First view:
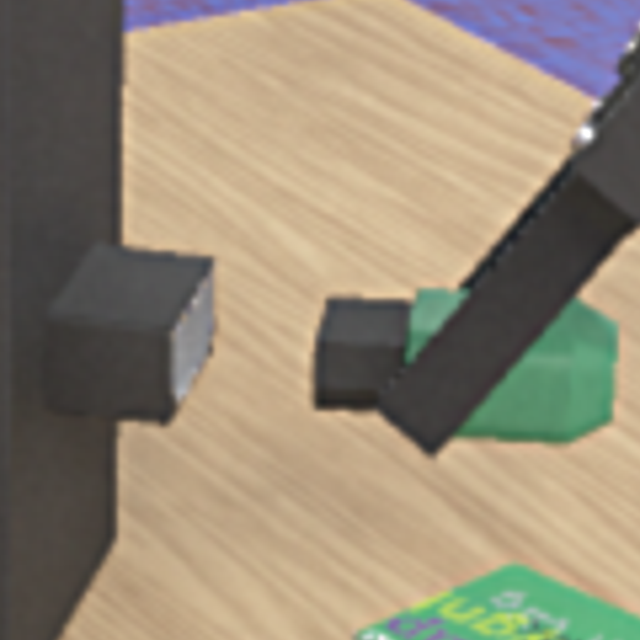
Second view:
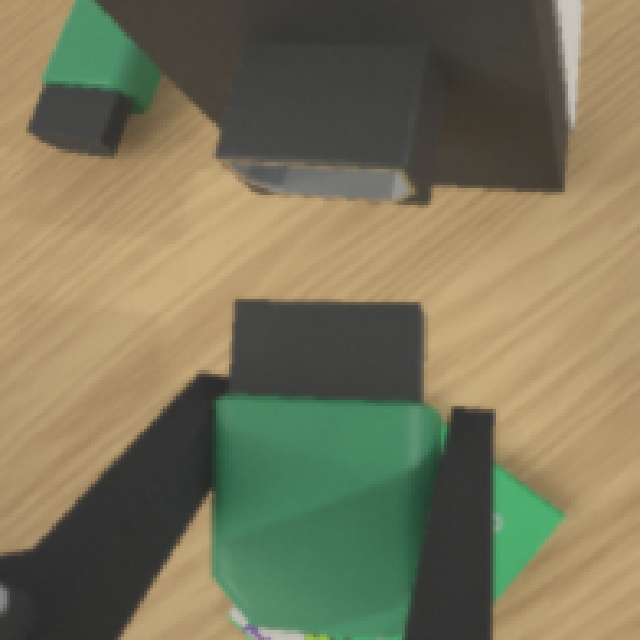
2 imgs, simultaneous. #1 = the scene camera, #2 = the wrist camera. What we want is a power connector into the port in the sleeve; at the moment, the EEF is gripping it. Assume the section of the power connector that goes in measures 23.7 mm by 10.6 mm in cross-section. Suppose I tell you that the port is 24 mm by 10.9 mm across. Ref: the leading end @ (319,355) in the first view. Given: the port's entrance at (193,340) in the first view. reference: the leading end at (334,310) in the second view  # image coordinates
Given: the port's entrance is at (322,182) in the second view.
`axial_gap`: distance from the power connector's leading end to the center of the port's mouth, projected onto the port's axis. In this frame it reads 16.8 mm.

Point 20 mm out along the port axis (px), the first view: (336,357)

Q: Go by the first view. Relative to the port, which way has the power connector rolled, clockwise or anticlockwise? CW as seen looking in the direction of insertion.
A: Clockwise
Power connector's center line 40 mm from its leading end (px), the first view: (609,372)

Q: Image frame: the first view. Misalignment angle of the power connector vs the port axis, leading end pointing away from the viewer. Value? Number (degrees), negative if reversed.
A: -6.0

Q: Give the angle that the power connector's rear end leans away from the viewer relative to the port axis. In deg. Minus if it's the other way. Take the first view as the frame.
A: 6.0
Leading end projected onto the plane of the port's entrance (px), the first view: (200,341)
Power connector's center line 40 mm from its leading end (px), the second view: (328,620)

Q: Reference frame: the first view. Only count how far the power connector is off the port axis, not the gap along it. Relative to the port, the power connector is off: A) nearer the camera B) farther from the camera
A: B
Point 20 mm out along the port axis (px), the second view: (295,327)
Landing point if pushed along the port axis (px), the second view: (354,189)

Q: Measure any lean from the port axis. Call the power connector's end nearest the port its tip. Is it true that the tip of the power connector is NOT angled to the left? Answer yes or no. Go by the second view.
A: no

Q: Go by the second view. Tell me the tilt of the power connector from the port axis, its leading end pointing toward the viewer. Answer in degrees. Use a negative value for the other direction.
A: -3.2

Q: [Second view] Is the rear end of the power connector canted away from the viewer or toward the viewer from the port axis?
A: Toward
